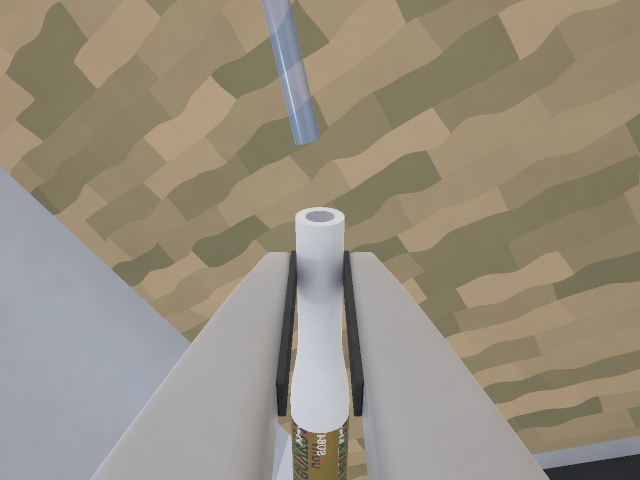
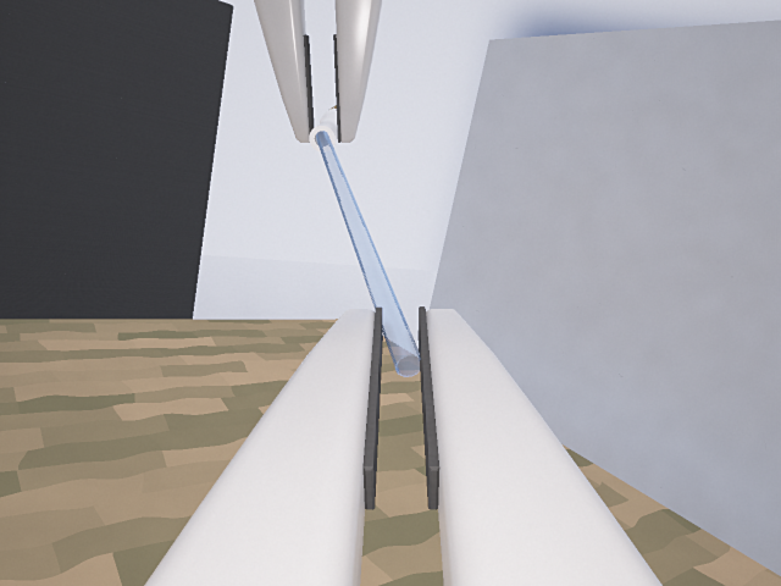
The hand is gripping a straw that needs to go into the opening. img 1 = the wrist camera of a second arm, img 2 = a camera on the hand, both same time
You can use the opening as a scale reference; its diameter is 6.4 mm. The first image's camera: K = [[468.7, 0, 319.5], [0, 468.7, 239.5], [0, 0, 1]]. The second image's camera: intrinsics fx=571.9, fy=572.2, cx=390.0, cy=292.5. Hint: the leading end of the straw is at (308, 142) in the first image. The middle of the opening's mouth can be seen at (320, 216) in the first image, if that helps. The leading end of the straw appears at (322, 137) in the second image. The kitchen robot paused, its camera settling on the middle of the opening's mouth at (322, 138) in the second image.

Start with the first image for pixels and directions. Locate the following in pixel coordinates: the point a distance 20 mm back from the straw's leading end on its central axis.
(283, 34)
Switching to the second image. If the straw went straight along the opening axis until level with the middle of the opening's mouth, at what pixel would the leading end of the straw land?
(327, 132)
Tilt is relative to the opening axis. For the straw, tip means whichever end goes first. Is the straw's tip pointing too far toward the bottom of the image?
No
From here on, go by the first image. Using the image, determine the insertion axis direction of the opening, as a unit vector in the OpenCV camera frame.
[0.00, 0.90, 0.44]
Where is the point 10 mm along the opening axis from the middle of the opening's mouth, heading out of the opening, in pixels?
(320, 172)
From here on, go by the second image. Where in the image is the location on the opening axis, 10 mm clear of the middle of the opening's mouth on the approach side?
(319, 142)
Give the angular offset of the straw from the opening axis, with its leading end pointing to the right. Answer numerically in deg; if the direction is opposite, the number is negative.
-13
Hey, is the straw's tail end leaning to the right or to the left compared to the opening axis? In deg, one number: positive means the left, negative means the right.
-13
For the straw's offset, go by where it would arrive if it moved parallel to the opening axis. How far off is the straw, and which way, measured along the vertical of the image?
2.8 mm toward the top
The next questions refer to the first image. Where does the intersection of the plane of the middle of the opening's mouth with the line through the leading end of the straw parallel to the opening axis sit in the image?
(308, 221)
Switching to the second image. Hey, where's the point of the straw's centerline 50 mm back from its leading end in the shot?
(339, 183)
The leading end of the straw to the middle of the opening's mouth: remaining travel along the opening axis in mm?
17.0 mm
